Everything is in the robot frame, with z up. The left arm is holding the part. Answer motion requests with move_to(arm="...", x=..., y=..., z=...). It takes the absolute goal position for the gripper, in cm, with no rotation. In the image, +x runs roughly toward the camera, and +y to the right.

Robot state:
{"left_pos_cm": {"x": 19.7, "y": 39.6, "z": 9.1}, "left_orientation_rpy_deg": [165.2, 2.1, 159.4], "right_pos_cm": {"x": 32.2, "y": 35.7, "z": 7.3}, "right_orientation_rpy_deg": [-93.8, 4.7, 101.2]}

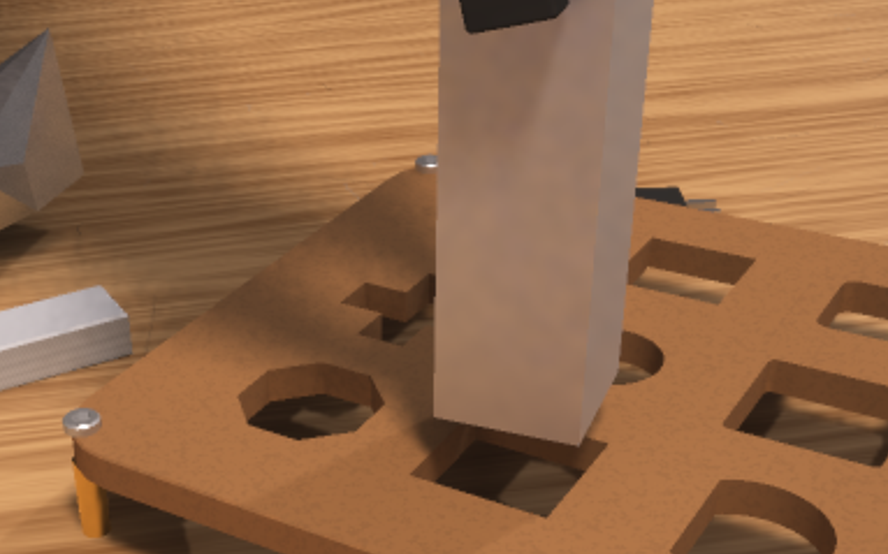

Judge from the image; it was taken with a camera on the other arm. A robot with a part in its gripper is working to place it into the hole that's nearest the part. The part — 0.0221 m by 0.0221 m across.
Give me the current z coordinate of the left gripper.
9.1 cm

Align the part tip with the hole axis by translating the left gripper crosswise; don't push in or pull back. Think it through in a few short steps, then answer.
Now at {"x": 19.7, "y": 39.6, "z": 9.1}
Move by {"x": 0.5, "y": -0.2, "z": 0.0}
x: 19.7 + 0.5 = 20.2
y: 39.6 - 0.2 = 39.4
z: 9.1 + 0.0 = 9.1
So: move_to(arm="left", x=20.2, y=39.4, z=9.1)

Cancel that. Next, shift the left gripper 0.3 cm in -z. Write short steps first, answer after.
Now at {"x": 19.7, "y": 39.6, "z": 9.1}
Move by {"x": 0.0, "y": 0.0, "z": -0.3}
x: 19.7 + 0.0 = 19.7
y: 39.6 + 0.0 = 39.6
z: 9.1 - 0.3 = 8.8
So: move_to(arm="left", x=19.7, y=39.6, z=8.8)
